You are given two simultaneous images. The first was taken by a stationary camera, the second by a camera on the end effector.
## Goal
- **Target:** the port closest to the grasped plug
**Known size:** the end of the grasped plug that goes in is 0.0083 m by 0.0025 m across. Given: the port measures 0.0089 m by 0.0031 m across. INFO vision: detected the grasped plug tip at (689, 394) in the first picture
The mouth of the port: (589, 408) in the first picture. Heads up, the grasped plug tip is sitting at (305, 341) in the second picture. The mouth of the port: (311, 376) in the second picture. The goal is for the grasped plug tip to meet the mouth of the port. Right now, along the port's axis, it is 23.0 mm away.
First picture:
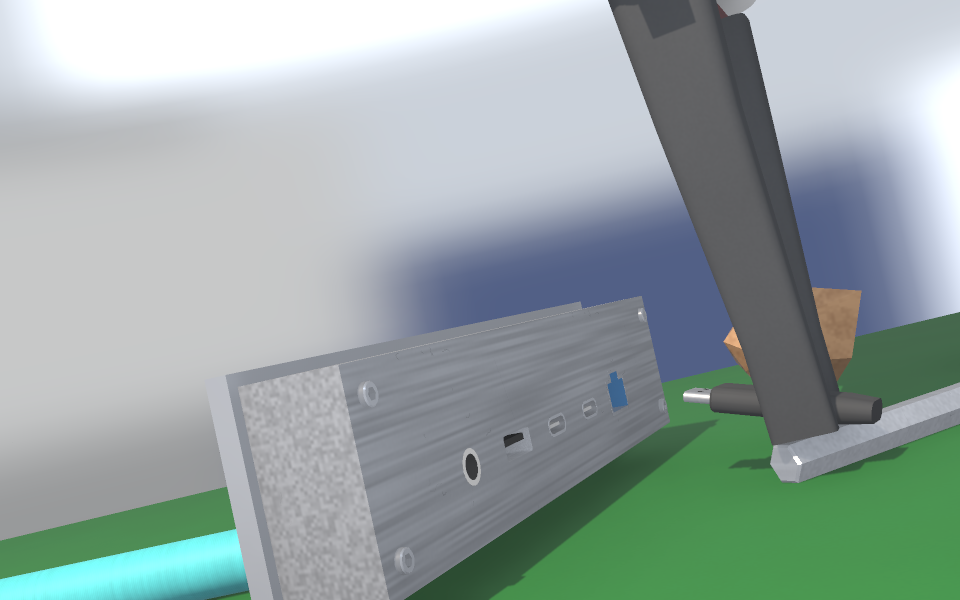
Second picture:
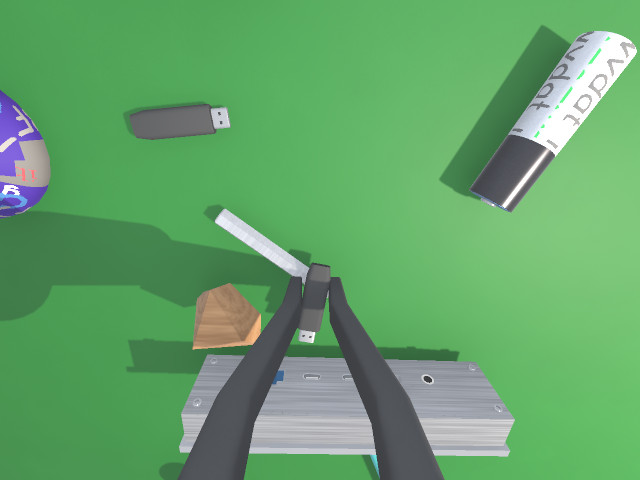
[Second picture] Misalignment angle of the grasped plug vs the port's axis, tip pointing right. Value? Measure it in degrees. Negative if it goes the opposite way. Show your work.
Tip at (305, 341)
30 mm back along its center line: (316, 286)
If it were straight, that would be at (308, 291)
The difference has a component of 8.0 px right
At about 2.02 px/mm, that's 8.0 / 2.02 = 4.0 mm
Its rear end leans asin(4.0 / 30) = 8° that way, so its tip points left
Final answer: -8
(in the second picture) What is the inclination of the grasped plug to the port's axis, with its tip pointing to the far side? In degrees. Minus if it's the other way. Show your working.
If it were straight, the grasped plug would be seen about 49° from end-on
It's seen about 63° from end-on
Its rear end leans 63 - 49 = 14° to the far side, so its tip points to the near side
Final answer: -14
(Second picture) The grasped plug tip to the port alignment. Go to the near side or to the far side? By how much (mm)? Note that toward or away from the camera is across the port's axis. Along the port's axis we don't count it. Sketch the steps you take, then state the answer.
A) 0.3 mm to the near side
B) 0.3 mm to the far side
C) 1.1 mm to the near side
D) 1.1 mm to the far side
The second picture: tip at (305, 341), port at (311, 376)
The first picture: tip at (689, 394), port at (589, 408)
Let g be the gap along the axis, d the offset away from the second picture's camera, and s the offset to the right in the second picture
s ≈ -4.4 mm
In the second picture it looks 16.4 mm out along the axis: 0.68 g + 0.73 d + 0.01 s = 16.4
In the first picture it looks 0.8 mm across the axis (down is positive): 1.0 d + 0.07 s = 0.8
Solving: g = 23.0 mm, d = 1.1 mm
Final answer: C
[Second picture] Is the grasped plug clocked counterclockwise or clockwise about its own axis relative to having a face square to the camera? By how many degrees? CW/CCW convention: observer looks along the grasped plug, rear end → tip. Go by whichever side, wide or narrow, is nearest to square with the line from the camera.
Counterclockwise, 5°
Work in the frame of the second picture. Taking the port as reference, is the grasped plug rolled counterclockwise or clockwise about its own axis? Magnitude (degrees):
Clockwise, 1°
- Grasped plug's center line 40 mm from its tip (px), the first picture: (869, 410)
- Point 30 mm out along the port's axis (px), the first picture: (713, 386)
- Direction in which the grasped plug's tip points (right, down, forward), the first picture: [-0.84, -0.03, 0.55]
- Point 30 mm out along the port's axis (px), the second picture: (314, 332)
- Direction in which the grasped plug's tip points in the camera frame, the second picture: [-0.19, 0.97, 0.14]
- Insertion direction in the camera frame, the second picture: [-0.06, 0.93, 0.37]
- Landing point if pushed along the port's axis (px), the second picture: (304, 374)
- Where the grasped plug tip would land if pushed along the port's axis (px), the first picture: (596, 410)
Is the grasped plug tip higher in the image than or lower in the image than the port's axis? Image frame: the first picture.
Lower
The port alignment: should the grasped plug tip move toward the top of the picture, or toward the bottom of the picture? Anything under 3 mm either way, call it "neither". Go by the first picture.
neither
